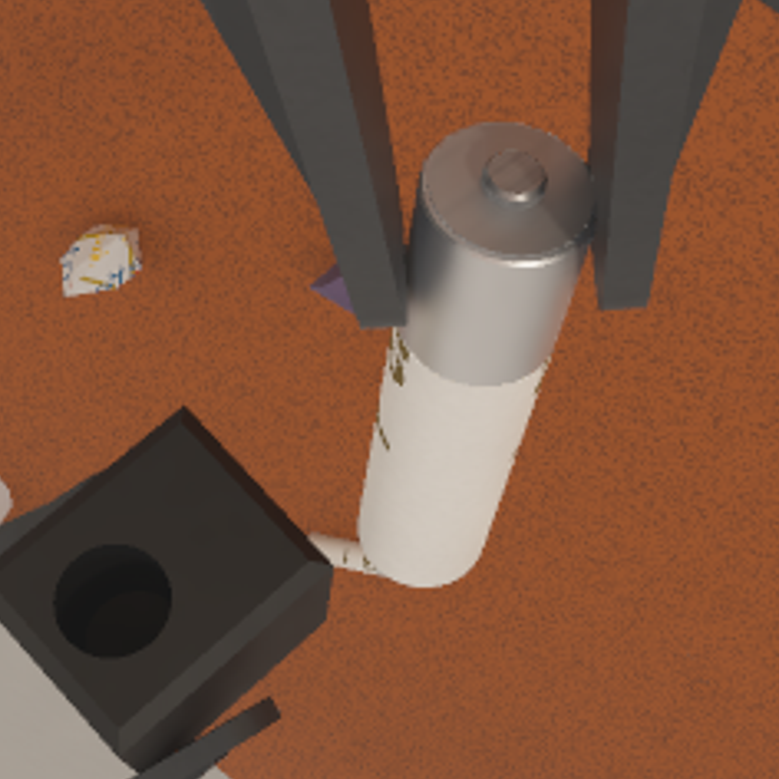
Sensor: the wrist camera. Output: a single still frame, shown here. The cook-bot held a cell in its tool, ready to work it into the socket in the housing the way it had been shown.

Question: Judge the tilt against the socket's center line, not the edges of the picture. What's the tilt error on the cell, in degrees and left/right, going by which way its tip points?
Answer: 2° left
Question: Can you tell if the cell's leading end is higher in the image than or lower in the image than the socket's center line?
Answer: Higher
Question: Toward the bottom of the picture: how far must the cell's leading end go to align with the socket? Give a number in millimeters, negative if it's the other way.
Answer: +1.9
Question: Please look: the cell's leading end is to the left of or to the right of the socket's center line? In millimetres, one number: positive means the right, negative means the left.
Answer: +27.3
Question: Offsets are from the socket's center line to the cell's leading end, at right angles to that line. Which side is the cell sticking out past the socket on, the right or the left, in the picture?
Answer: right
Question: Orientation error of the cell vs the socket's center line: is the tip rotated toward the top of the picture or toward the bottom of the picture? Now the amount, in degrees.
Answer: 12° down
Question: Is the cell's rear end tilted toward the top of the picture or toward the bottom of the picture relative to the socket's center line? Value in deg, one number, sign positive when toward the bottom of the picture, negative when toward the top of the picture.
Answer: -12
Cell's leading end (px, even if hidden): (421, 530)
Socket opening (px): (113, 600)
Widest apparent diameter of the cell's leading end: 122 px
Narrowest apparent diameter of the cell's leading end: 109 px
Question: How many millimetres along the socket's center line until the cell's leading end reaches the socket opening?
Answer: Hard to tell from nearly end-on: roughly 12 to 27 mm. A side view would help.
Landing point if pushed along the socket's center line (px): (400, 586)
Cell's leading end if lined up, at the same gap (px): (80, 545)
